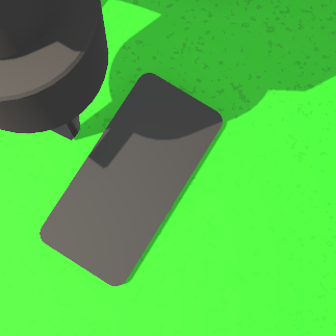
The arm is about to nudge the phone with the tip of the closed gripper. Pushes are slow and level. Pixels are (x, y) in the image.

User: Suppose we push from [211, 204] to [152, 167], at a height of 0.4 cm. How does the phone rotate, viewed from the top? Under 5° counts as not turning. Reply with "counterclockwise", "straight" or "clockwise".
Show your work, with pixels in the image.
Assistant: In the image, it goes mostly left.
The center of mass is at [133, 176].
The push's line passes above the center of mass.
Pushing left, above the center of mass, turns it counterclockwise.
Answer: counterclockwise
